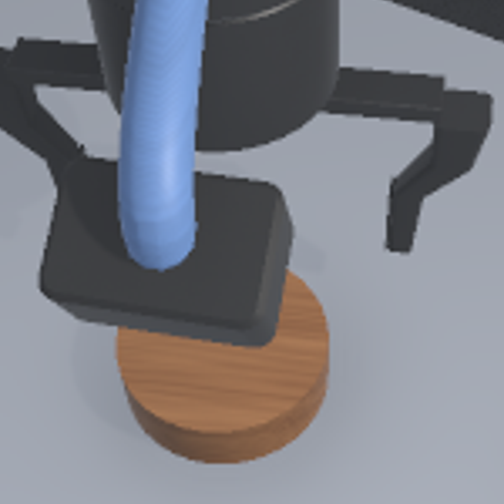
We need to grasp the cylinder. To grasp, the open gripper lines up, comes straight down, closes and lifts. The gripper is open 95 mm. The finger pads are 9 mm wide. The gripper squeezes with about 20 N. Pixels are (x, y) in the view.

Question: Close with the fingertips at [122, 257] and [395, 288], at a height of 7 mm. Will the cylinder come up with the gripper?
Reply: No
